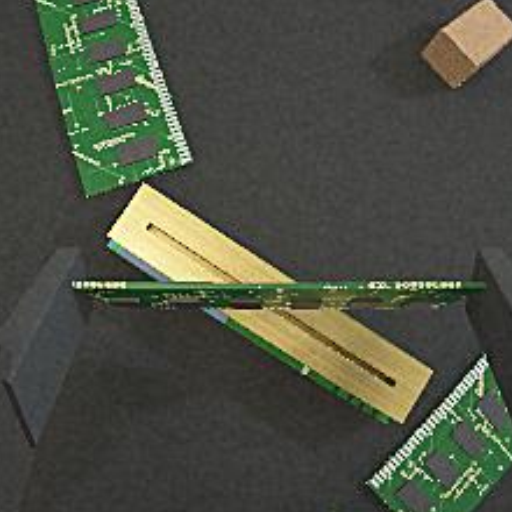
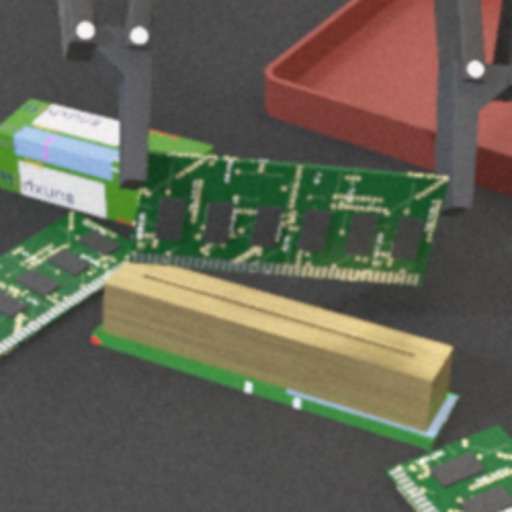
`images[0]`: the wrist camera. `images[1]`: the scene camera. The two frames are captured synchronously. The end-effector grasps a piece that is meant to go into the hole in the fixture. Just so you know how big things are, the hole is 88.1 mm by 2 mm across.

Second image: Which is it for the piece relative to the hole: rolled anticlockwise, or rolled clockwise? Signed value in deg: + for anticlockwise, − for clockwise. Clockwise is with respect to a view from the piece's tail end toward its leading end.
32
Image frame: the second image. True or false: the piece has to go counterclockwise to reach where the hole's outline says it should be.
False.
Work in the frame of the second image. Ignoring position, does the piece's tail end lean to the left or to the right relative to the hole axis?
Right
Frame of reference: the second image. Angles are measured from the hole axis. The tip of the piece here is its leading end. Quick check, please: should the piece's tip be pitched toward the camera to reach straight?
Yes
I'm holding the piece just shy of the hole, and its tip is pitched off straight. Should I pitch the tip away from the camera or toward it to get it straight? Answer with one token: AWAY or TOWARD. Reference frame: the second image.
TOWARD
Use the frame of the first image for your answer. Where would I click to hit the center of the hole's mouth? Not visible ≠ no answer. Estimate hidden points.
(273, 307)
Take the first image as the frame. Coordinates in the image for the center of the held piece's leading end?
(279, 306)
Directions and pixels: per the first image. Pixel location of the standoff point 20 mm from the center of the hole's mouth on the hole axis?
(281, 306)
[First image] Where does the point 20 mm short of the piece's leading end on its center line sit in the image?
(279, 297)
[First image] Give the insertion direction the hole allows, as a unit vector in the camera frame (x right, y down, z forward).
[-0.12, 0.11, 0.99]
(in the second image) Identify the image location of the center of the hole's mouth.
(274, 313)
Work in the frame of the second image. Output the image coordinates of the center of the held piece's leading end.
(276, 273)
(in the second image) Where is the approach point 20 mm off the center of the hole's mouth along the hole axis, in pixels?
(277, 254)
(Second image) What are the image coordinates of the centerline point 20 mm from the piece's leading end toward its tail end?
(288, 216)
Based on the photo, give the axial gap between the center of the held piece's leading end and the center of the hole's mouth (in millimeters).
13.8
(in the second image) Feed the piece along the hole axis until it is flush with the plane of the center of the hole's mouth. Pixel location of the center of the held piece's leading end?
(274, 313)
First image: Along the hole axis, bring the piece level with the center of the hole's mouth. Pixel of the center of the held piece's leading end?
(273, 307)
